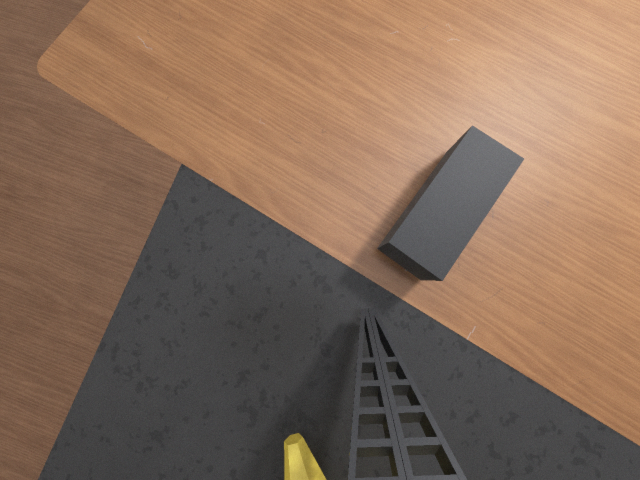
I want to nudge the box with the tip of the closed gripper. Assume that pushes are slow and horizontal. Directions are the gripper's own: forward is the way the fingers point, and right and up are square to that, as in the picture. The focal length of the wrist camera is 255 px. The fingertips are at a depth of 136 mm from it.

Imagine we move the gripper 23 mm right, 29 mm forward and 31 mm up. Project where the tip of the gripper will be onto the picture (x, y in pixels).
(404, 232)

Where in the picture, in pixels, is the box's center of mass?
(445, 207)

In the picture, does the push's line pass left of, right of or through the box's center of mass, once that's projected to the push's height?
Left of it

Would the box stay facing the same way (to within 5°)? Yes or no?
No

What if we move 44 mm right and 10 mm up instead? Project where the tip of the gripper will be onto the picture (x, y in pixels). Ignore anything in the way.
(455, 298)
